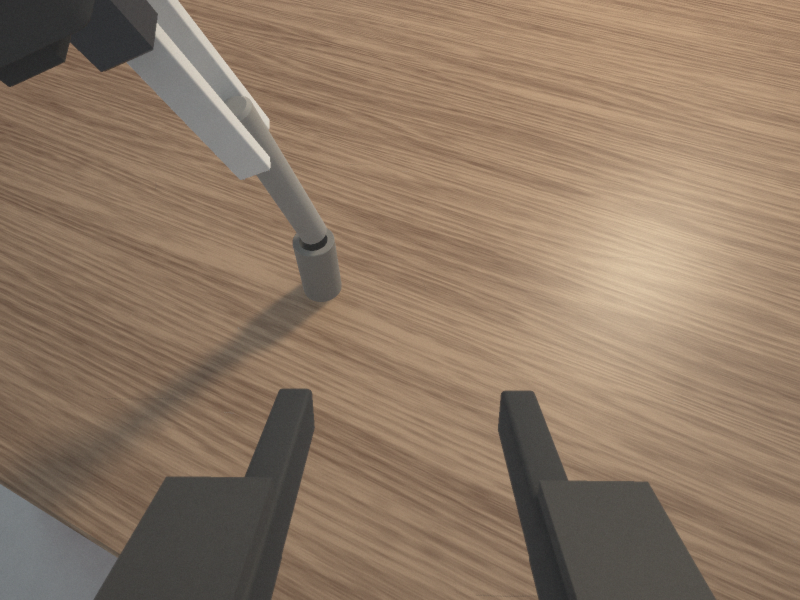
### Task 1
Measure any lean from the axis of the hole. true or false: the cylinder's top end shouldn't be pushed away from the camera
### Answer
false
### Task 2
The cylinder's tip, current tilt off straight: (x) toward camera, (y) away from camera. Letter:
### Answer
y
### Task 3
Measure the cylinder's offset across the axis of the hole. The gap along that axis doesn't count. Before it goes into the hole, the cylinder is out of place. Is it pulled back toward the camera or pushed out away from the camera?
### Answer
Pushed out
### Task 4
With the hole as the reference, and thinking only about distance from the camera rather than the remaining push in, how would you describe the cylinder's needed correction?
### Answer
Closer to the camera
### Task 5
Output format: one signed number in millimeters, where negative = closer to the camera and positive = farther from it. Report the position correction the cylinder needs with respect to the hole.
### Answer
-1.6
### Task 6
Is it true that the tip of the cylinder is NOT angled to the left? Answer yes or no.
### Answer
yes
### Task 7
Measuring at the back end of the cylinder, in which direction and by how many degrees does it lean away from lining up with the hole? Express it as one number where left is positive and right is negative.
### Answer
+14°
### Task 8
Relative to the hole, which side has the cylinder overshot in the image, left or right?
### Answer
Right
